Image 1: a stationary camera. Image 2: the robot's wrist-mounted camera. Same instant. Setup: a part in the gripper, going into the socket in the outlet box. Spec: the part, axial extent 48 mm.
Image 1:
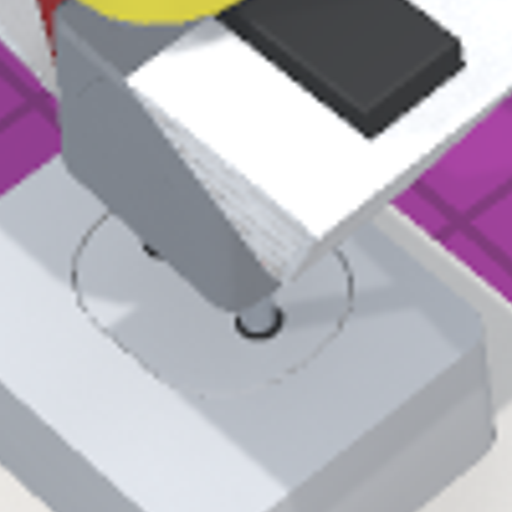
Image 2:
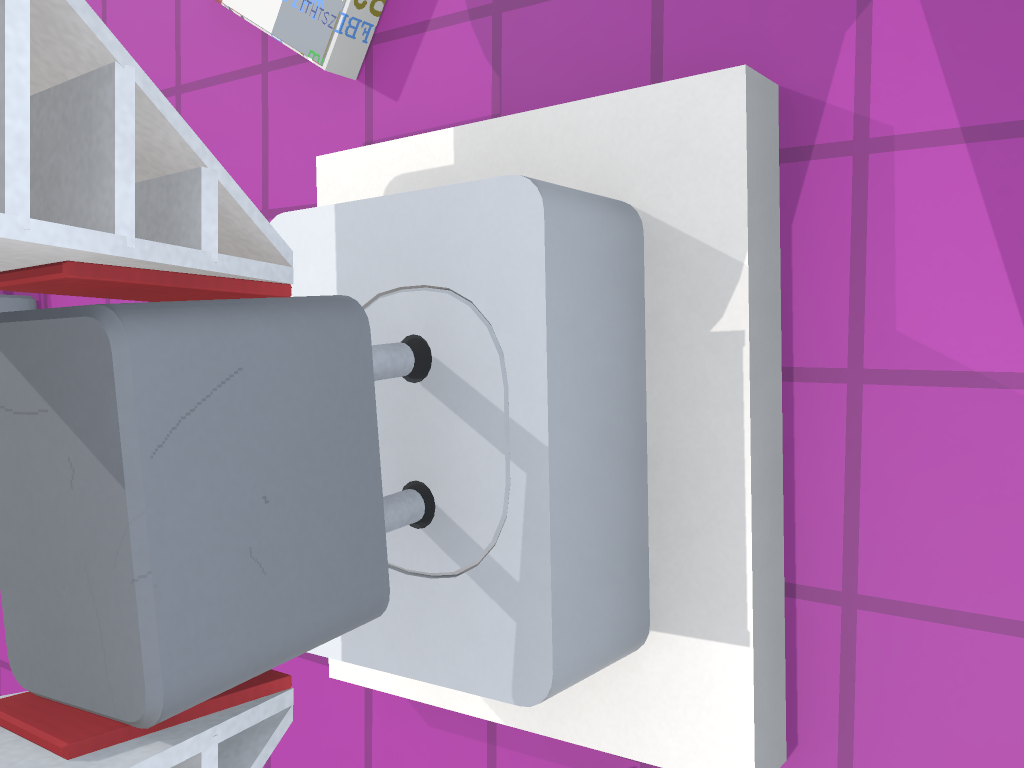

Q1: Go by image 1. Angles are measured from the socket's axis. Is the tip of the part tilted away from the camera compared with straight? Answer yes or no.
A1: yes
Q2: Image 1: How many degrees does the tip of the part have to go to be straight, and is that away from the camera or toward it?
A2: 1.8°, toward the camera
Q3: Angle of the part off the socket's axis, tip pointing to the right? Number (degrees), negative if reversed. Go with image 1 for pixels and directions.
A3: -5.2
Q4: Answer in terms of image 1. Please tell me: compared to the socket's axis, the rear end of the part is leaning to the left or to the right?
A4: Right
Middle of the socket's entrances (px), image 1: (212, 280)
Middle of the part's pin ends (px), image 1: (210, 277)
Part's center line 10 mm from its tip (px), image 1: (208, 231)
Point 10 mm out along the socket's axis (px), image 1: (203, 234)
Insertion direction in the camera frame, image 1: [0.01, 0.68, 0.73]
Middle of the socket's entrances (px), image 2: (415, 431)
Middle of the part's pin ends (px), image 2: (408, 432)
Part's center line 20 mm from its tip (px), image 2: (295, 459)
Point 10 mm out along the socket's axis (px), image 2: (359, 438)
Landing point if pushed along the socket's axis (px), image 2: (414, 431)
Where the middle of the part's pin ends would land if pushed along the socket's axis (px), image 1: (211, 281)
